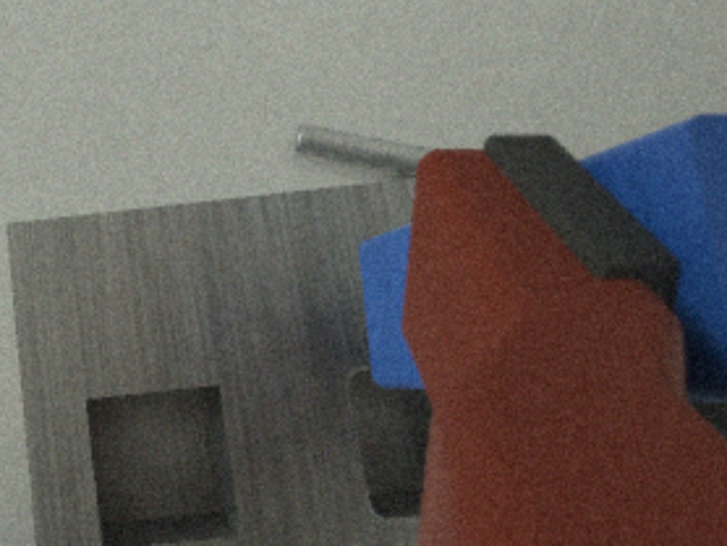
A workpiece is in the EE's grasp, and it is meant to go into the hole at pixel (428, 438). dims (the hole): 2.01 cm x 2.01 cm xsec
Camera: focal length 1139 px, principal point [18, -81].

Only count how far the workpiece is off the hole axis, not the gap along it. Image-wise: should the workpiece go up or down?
Down
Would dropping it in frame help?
Yes
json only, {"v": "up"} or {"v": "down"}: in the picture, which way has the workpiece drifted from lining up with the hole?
{"v": "up"}
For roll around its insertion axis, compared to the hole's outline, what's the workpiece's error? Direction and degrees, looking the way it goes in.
Clockwise 6°
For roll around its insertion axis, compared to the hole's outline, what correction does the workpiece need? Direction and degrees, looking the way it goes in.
Counterclockwise 6°
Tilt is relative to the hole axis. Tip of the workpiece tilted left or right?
Left
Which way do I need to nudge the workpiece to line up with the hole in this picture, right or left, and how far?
Right, 4.9 mm
